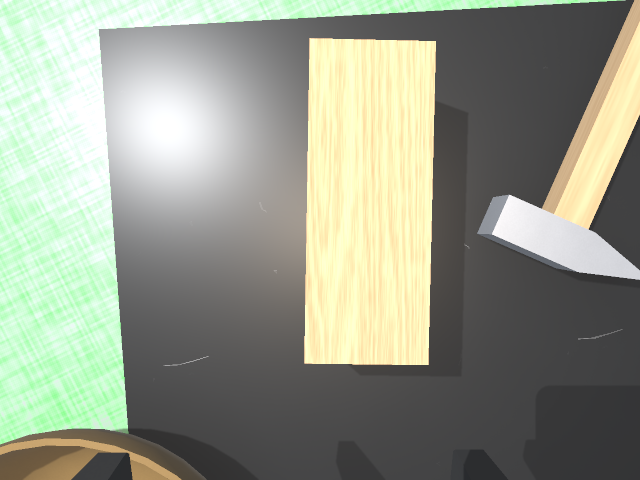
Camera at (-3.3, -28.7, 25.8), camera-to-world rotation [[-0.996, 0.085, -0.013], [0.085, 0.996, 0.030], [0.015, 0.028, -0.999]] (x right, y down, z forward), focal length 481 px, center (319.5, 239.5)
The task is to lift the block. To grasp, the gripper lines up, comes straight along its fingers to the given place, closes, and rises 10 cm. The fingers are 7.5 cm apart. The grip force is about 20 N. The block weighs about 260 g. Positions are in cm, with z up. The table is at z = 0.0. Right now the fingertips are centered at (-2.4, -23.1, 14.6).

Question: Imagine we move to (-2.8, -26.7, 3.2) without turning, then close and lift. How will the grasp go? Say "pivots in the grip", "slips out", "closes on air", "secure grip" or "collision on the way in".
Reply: collision on the way in

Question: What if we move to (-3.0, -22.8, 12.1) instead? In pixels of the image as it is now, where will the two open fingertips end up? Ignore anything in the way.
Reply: (189, 430) and (449, 428)

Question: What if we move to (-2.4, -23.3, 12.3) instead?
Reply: (162, 419) and (427, 417)

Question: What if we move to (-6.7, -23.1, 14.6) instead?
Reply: (314, 450) and (632, 448)
